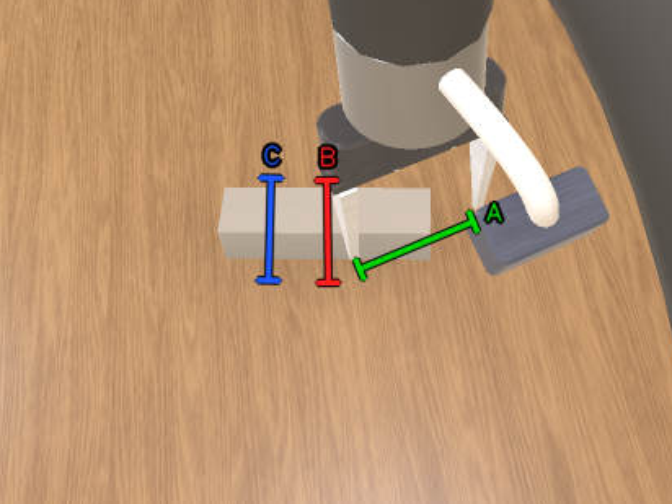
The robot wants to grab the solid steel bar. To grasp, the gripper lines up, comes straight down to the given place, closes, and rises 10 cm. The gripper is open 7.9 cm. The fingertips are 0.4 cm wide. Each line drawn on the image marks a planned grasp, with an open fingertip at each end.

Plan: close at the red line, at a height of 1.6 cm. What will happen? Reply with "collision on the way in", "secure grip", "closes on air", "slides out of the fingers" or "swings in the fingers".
secure grip
